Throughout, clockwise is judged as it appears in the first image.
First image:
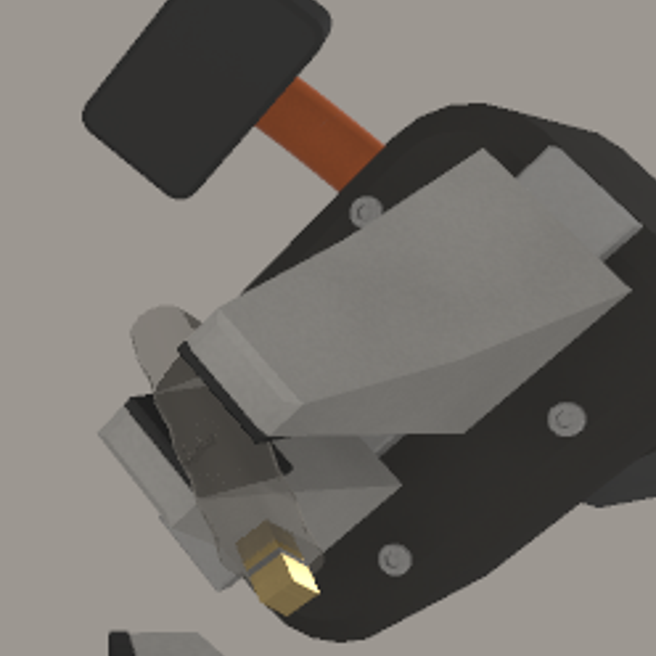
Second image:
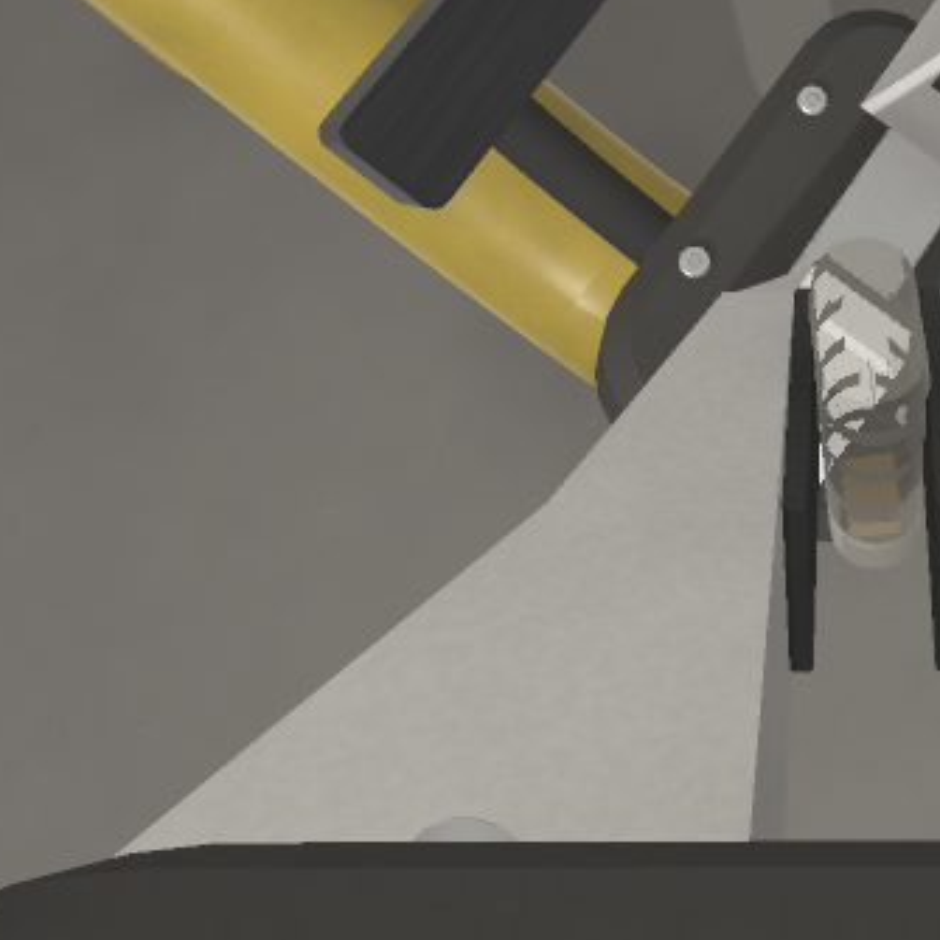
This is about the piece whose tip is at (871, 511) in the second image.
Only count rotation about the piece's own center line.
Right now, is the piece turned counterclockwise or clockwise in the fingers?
Clockwise
